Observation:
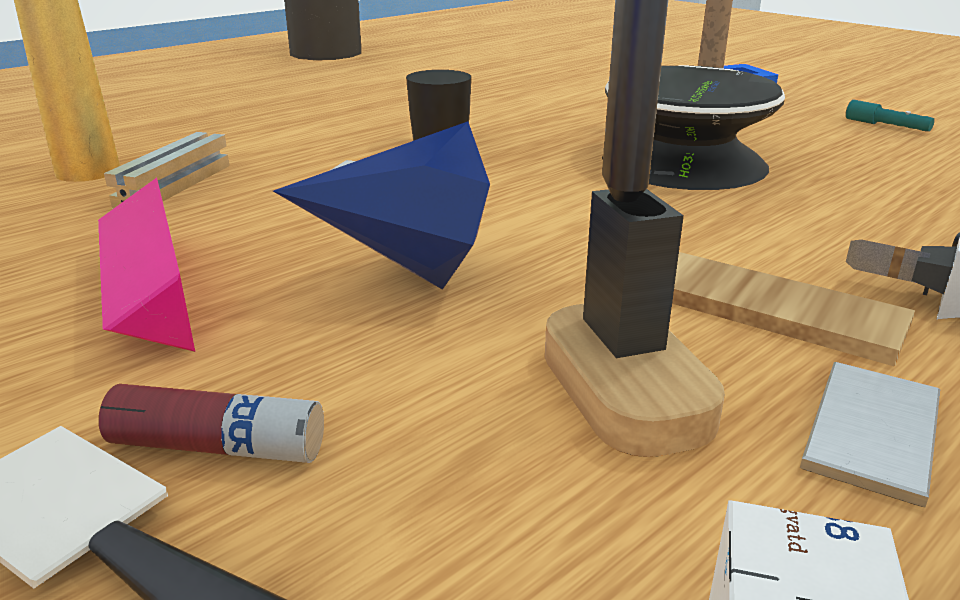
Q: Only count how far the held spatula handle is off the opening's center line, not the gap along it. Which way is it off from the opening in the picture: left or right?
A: Left
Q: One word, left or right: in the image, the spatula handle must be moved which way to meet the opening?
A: right
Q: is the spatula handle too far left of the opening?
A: yes
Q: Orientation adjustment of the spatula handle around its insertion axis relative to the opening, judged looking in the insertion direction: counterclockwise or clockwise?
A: counterclockwise
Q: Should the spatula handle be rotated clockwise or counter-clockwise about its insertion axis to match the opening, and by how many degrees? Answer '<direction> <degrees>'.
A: counter-clockwise 13
